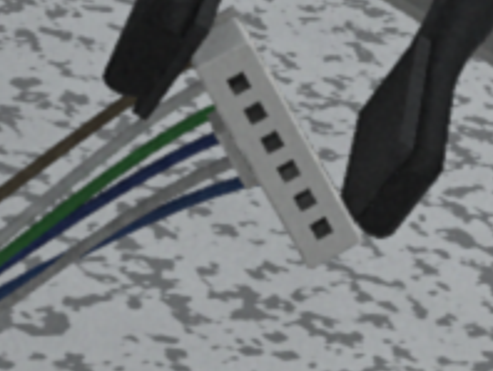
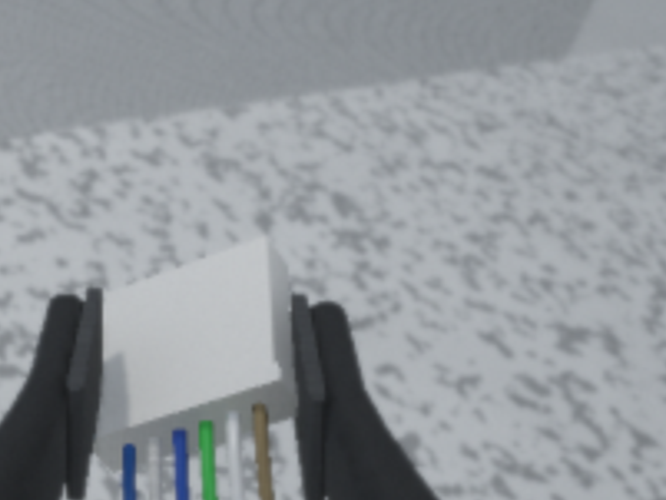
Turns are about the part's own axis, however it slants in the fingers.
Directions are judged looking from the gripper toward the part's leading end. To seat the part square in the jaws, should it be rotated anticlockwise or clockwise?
clockwise

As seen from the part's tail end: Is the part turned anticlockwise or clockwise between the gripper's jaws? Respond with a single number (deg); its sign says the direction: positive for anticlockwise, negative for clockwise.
+30

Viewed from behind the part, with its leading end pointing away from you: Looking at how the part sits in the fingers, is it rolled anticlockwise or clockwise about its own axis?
anticlockwise

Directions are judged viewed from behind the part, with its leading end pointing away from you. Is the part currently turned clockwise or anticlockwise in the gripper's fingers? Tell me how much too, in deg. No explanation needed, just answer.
anticlockwise, 30 degrees

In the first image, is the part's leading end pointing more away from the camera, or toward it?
toward
